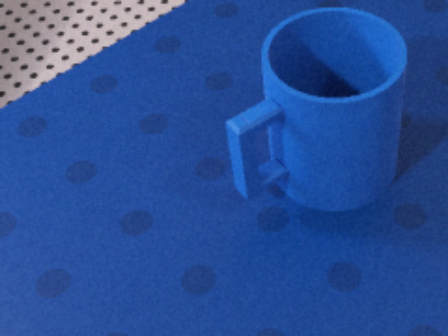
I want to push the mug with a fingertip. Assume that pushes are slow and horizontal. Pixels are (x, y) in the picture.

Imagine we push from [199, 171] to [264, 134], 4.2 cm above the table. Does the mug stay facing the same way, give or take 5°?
Yes.
